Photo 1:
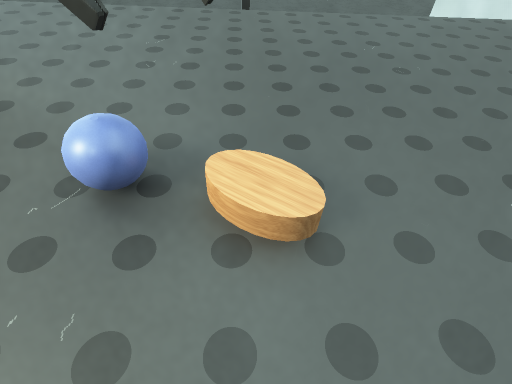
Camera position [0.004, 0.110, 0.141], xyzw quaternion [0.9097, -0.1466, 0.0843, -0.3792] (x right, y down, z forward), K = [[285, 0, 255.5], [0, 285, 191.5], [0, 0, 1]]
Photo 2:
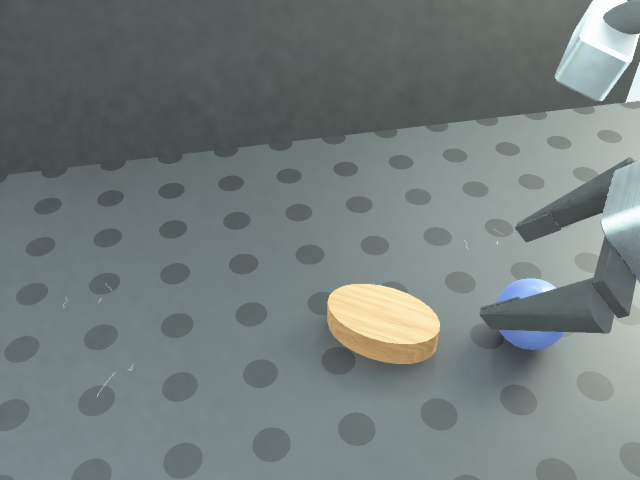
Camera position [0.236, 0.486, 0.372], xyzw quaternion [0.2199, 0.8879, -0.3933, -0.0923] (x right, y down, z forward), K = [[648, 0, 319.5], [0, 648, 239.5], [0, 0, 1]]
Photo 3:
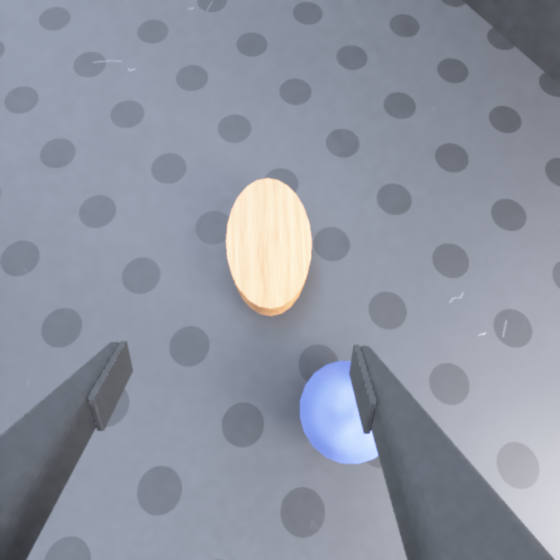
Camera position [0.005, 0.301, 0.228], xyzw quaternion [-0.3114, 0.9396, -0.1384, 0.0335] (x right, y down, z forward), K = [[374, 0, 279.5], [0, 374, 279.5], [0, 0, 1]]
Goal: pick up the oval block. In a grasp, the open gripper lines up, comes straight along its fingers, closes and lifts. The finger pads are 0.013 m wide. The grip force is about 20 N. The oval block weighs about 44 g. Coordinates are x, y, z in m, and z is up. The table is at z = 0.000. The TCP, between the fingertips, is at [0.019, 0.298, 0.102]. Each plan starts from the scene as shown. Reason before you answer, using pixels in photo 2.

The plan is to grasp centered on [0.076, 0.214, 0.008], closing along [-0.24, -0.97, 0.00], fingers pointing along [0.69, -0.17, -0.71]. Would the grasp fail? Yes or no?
Open fingertips: [333, 281] and [360, 355]
Their height above the table: 0.008 m
Way in: a finger hits the oval block at [392, 336].
Answer: Yes

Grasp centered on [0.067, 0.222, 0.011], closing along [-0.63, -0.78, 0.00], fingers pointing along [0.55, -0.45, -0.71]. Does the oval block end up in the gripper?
Open fingertips: [353, 356] and [368, 281]
Their height above the table: 0.011 m
Way in: clear.
The fingers overlap it by 0.023 m from their tips.
Width at the pads: 0.051 m
Once gripped, the pads press on it about 5° from head-on.
Weight: about 44 g
Center of mass: [382, 322]
The pads can hold that.
Answer: Yes

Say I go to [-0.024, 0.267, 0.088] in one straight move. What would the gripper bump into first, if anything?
Path of the gripper's tip: [504, 273] to [520, 236]
Height above the table: 0.102 m to 0.088 m
Nothing is in the way.
Answer: Nothing

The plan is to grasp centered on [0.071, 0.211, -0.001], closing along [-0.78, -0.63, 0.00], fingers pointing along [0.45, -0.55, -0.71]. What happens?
Open fingertips: [330, 355] and [365, 287]
Their height above the table: -0.001 m
Way in: a finger hits the table at [342, 359].
Answer: A finger hits the table on the way in.

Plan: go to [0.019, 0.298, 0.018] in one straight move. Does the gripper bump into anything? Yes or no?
Path of the gripper's tip: [504, 273] to [481, 361]
Height above the table: 0.102 m to 0.018 m
After 0.056 m, a finger hits the ball at [515, 296].
Answer: Yes

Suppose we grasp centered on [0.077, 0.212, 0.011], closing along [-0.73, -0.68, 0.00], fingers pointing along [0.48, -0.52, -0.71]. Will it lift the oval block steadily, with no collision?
Open fingertips: [327, 349] and [358, 278]
Their height above the table: 0.011 m
Way in: clear.
The fingers overlap it by 0.022 m from their tips.
Width at the pads: 0.048 m
Once gripped, the pads press on it about 15° from head-on.
Weight: about 44 g
Center of mass: [382, 322]
The pads can hold that.
Answer: Yes.
